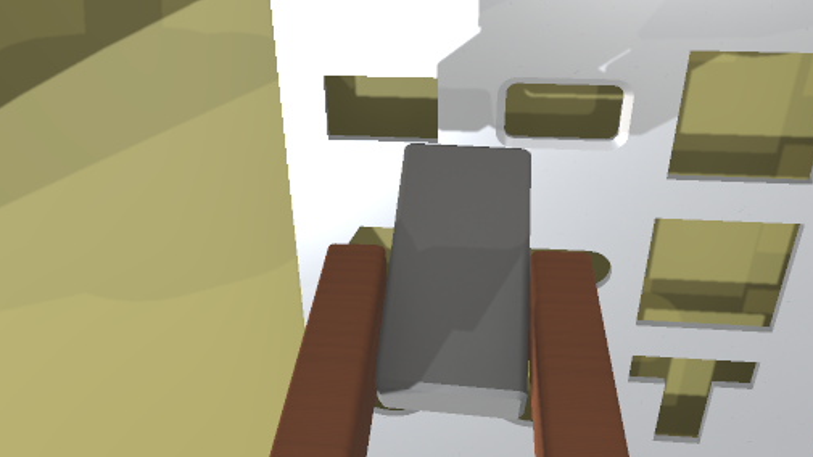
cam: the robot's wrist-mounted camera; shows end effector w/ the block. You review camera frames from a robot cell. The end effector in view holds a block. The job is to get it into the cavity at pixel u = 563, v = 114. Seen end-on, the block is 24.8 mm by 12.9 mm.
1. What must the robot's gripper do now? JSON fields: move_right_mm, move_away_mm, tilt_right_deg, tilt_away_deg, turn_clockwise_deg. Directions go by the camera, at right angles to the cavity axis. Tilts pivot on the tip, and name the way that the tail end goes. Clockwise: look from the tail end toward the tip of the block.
{"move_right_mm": 20.9, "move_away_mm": 4.7, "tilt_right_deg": 5, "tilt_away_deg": -24, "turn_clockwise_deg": 1}
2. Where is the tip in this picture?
[467, 161]
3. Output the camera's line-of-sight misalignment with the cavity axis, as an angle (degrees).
28 deg
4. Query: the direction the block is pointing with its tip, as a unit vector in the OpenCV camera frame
[0.12, -0.81, 0.57]
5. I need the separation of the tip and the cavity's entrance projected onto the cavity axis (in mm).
25.1 mm
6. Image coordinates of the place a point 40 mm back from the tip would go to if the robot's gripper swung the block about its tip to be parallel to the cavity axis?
[463, 294]
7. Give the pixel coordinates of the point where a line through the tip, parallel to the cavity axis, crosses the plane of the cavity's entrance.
[469, 104]
